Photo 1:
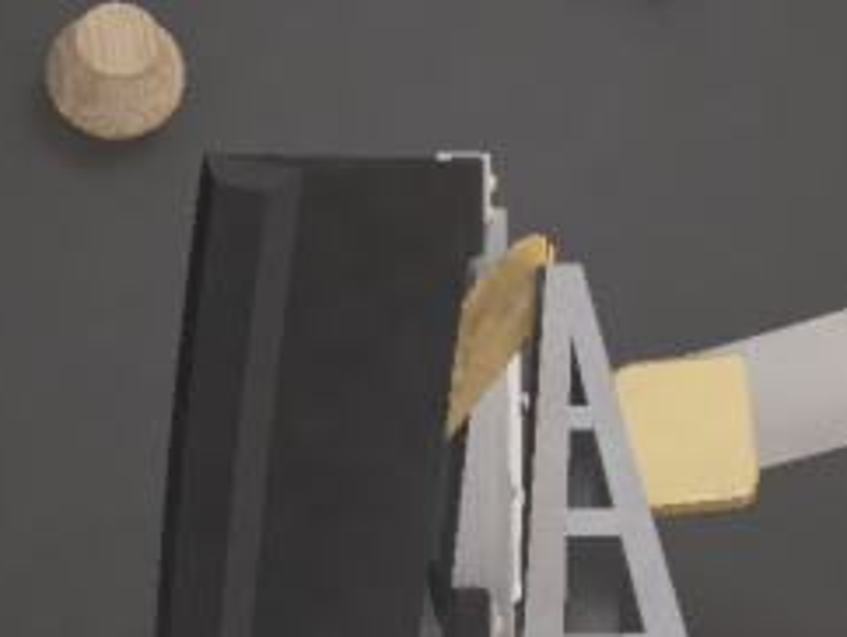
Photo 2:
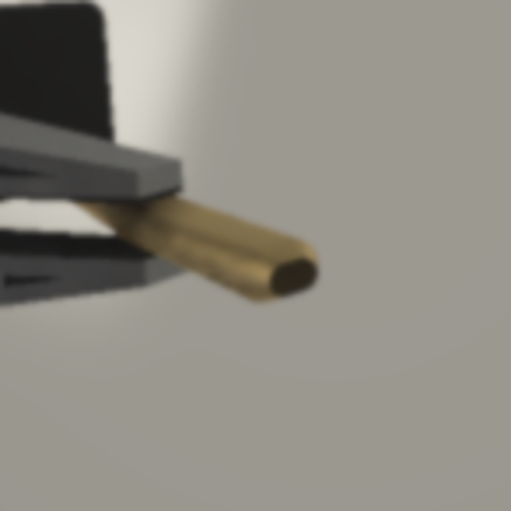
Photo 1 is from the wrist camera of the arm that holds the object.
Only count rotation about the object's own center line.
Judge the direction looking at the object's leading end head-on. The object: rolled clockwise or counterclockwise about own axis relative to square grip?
counterclockwise
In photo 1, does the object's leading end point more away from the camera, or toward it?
away
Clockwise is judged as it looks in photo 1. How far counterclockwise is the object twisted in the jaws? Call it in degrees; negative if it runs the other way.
-7.9
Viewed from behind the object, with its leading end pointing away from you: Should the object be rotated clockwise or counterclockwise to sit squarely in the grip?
counterclockwise
